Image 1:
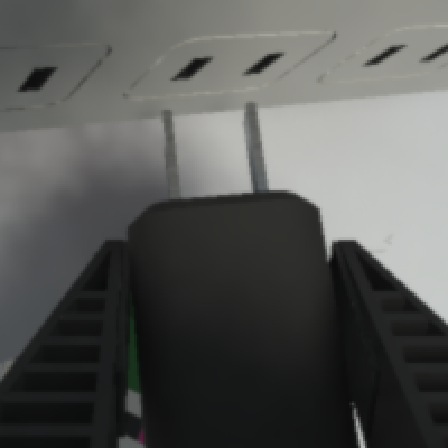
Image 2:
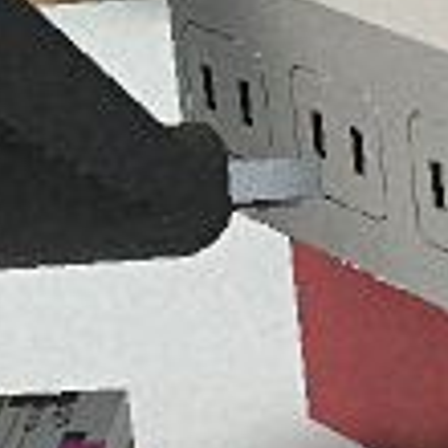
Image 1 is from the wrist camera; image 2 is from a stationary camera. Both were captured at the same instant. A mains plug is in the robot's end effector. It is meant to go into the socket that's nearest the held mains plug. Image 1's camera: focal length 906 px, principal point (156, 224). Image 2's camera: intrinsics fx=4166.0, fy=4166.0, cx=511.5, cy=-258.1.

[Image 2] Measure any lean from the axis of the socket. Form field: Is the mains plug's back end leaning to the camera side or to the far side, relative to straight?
The back end leans 9° to the far side.

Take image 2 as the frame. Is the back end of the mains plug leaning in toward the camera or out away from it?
away

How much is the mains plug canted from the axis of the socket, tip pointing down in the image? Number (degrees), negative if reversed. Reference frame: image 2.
12

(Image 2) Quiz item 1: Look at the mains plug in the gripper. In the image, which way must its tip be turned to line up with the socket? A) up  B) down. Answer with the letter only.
A

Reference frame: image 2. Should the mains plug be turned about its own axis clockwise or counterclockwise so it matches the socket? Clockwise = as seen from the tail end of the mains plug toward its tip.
Clockwise

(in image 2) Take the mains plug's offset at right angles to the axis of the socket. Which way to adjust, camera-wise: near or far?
Near.

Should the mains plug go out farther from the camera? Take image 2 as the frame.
No

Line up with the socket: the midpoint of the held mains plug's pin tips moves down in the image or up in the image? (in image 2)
Up
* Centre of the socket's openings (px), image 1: (228, 66)
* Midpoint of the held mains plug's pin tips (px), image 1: (207, 115)
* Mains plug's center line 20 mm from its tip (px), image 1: (222, 235)
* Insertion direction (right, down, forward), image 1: [-0.24, -0.96, 0.16]
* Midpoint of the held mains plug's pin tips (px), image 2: (308, 182)
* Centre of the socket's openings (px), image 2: (337, 142)
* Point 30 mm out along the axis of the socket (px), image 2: (181, 189)
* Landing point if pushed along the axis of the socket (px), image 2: (335, 174)
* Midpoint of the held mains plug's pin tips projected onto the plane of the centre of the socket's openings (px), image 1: (199, 82)

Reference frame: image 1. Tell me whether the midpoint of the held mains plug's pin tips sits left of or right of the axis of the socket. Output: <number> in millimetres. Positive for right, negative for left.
-4.9

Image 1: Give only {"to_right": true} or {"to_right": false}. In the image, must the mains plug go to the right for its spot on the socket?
{"to_right": true}

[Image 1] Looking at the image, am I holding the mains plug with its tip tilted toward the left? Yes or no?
No

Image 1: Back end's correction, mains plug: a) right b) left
a

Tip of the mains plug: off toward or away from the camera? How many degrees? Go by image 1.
Away, 14°

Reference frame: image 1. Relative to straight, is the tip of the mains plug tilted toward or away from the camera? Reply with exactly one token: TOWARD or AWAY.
AWAY
